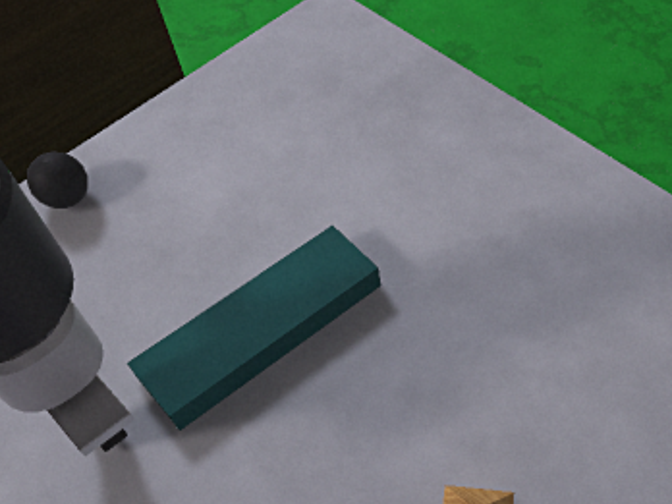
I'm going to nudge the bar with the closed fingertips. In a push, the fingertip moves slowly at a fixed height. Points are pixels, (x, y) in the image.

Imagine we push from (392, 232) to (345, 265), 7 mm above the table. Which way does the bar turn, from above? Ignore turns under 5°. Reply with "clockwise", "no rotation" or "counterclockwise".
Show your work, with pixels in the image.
In the image, it goes mostly left.
The center of mass is at (260, 322).
The push's line passes through the center of mass.
Pushing left, through the center of mass, slides it with almost no turn.
Answer: no rotation
